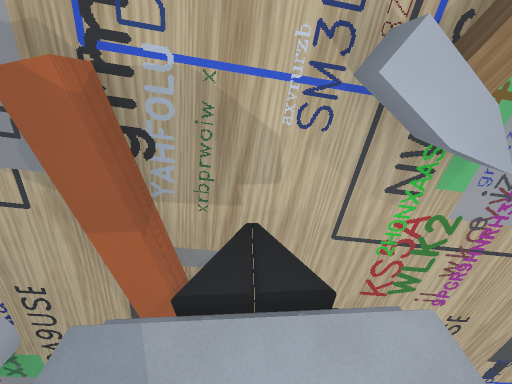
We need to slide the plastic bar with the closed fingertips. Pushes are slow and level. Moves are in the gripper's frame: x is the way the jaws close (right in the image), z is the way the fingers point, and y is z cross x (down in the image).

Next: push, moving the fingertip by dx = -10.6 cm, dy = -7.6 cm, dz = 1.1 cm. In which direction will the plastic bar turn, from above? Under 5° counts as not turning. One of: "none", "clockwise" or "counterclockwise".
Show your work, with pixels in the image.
The push goes from (251, 225) to (12, 92).
In the image, it goes mostly left.
The center of mass is at (137, 244).
The push's line passes above the center of mass.
Pushing left, above the center of mass, turns it counterclockwise.
Answer: counterclockwise
